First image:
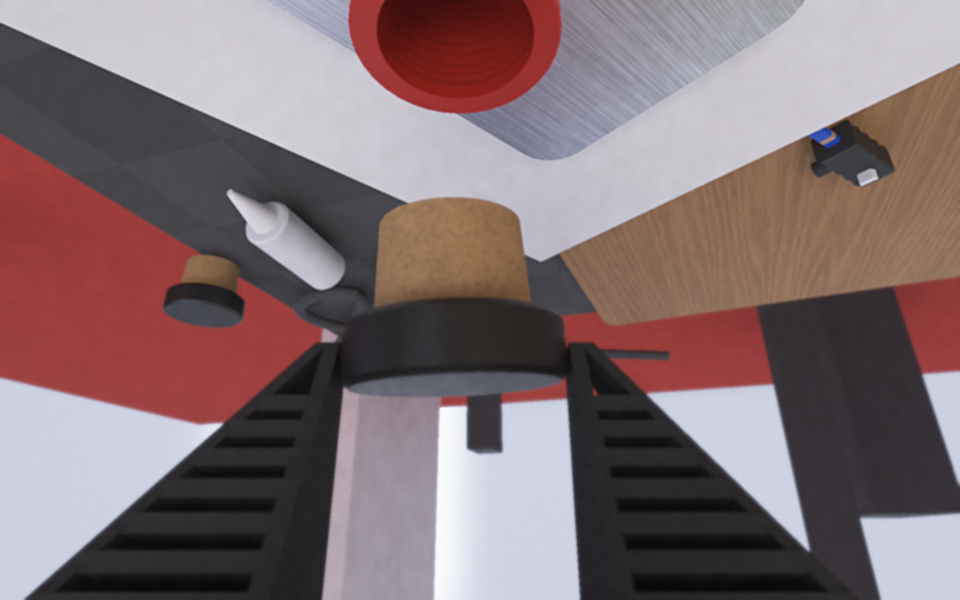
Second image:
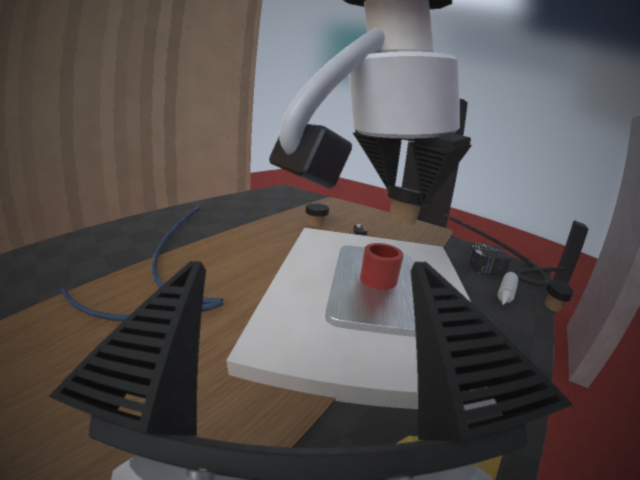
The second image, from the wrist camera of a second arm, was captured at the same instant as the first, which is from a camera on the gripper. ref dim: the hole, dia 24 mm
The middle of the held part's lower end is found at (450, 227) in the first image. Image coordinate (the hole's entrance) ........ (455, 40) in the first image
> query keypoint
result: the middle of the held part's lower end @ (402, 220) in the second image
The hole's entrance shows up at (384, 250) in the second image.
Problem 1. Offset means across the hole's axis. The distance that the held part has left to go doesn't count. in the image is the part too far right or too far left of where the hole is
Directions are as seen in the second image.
too far right
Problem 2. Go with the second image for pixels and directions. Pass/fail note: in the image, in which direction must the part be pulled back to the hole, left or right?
Left
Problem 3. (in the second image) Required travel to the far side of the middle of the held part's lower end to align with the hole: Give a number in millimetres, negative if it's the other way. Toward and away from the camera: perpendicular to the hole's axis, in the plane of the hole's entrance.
-10
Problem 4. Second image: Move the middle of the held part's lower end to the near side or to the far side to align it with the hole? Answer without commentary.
Near side
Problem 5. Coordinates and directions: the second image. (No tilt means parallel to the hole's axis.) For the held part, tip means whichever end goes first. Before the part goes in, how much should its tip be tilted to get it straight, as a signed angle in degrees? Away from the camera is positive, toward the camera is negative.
+8°
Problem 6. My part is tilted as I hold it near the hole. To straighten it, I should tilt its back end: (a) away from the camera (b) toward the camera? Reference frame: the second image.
b
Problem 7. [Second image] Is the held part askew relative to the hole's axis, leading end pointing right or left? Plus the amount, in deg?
Left, 4°
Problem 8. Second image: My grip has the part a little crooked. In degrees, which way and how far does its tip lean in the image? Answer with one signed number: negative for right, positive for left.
4°
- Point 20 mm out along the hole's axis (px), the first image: (453, 145)
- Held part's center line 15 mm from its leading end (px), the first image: (453, 320)
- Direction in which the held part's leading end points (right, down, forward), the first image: [-0.05, -0.97, 0.26]
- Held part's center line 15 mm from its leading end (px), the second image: (406, 202)
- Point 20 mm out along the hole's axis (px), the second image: (388, 227)
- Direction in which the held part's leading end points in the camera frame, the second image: [-0.18, 0.94, 0.28]
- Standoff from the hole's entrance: 25 mm
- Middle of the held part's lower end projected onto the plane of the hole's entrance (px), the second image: (396, 248)
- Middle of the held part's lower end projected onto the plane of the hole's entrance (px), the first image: (453, 105)
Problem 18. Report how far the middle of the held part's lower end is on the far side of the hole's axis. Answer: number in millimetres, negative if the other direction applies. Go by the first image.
+14
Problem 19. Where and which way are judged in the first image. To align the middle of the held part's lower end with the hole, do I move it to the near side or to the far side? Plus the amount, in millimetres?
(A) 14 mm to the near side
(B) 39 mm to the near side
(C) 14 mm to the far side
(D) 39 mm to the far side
A
